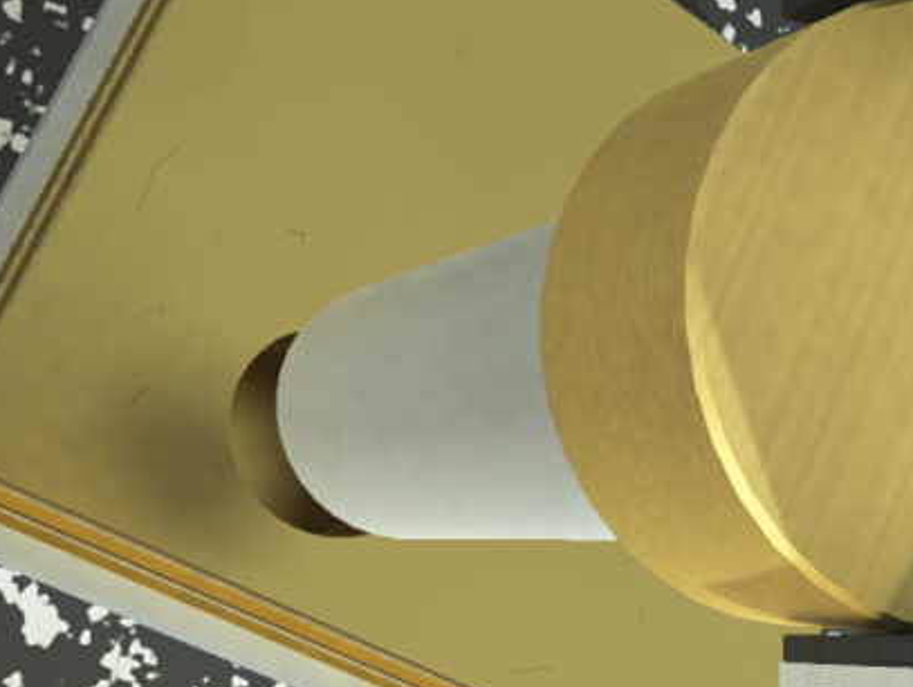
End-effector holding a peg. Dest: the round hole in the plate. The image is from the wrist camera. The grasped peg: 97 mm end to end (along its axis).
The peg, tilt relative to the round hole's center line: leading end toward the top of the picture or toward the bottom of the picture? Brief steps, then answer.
Leading end at (407, 411)
50 mm back along its center line: (620, 376)
If it were straight, that would be at (622, 353)
The difference has a component of 21.3 px toward the bottom of the picture
At about 12.55 px/mm, that's 21.3 / 12.55 = 1.7 mm
Its tail end leans asin(1.7 / 50) = 2° that way, so its leading end points toward the top of the picture
Final answer: up

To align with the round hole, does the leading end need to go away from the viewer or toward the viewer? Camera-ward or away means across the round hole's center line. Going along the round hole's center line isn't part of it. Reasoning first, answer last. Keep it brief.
Leading end at (407, 411), round hole at (339, 431)
Gap along the axis ≈ 43.9 mm
Pushed straight in, it lands at (283, 444)
Its miss has a component of 57.0 px toward the viewer
Scale that way ≈ 7.98 px/mm
Offset = 57.0 / 7.98 = 7.1 mm
Final answer: away

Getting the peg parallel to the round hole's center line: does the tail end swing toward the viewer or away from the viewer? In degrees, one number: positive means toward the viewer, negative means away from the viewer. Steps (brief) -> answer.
If it were straight, the peg would be seen about 20° from end-on
It's seen about 20° from end-on
Its tail end leans 20 - 20 = 0°
Final answer: 0
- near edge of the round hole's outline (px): (233, 459)
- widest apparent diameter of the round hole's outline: 219 px
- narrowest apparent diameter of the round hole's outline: 206 px
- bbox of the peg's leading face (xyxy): [276, 283, 526, 538]
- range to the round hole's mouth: 23.7 cm
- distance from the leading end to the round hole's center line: 7.1 mm
